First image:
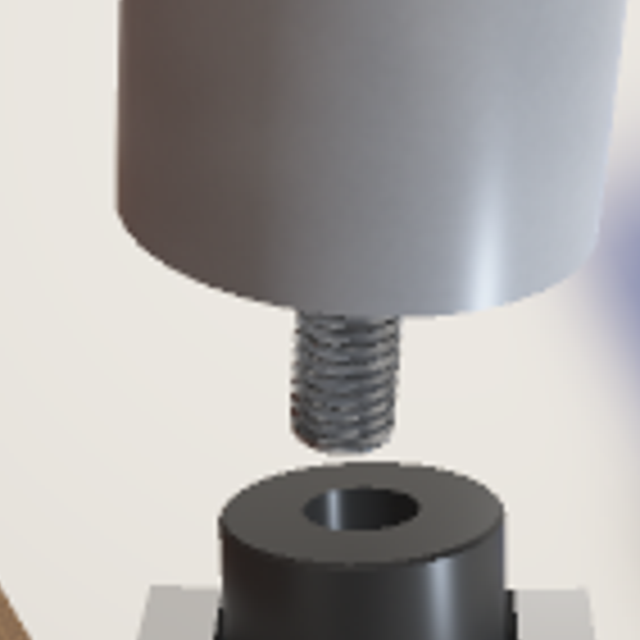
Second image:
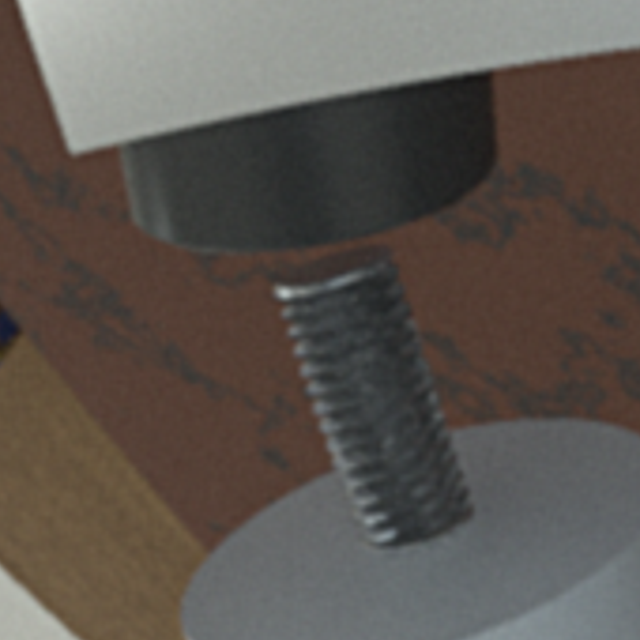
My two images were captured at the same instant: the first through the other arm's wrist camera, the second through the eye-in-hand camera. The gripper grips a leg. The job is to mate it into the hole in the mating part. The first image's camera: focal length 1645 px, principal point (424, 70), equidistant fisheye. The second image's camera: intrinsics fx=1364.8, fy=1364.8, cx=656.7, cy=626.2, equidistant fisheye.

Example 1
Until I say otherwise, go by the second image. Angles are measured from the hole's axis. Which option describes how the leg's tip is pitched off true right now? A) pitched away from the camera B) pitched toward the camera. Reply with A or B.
A

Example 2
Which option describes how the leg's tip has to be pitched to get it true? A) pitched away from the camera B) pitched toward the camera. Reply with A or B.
B

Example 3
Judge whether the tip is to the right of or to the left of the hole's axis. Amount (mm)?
0.3 mm right

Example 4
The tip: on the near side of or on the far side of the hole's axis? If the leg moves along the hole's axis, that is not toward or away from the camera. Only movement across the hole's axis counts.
far side

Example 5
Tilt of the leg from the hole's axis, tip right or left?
left

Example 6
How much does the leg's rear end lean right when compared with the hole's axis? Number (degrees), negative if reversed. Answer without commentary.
9
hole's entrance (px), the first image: (361, 508)
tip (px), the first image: (341, 429)
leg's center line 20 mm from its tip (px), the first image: (359, 182)
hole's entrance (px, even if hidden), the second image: (314, 179)
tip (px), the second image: (332, 265)
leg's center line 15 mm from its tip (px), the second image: (402, 480)
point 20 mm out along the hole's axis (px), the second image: (359, 464)
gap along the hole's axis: 6.2 mm
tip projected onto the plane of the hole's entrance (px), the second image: (318, 170)
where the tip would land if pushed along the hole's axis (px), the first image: (344, 507)

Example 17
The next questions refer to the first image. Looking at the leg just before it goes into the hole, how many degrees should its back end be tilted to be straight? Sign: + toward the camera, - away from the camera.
-14°

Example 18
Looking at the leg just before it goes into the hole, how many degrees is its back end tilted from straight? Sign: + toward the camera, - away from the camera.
+14°
